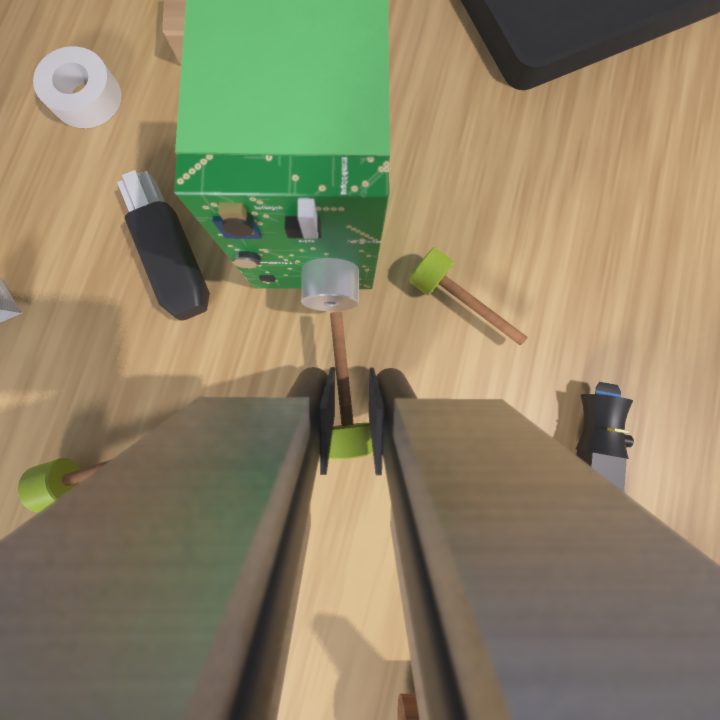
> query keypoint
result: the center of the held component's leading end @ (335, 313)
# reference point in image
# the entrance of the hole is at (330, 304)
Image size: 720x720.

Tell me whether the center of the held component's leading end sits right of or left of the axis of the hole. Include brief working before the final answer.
Tip at (335, 313), hole at (330, 304)
Gap along the axis ≈ 2.4 mm
Pushed straight in, it lands at (335, 306)
Its miss has a component of 5.8 px right
Scale that way ≈ 3.01 px/mm
Offset = 5.8 / 3.01 = 1.9 mm
Answer: right
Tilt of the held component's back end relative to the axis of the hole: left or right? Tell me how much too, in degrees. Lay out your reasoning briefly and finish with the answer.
Tip at (335, 313)
30 mm back along its center line: (345, 402)
If it were straight, that would be at (335, 402)
The difference has a component of 10.1 px right
At about 3.07 px/mm, that's 10.1 / 3.07 = 3.3 mm
Its back end leans asin(3.3 / 30) = 6° that way, so its tip points left
Answer: 6 degrees right
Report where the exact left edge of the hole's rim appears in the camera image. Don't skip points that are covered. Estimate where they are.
(323, 303)
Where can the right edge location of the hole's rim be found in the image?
(336, 304)
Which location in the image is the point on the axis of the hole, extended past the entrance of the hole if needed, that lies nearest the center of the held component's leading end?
(330, 311)
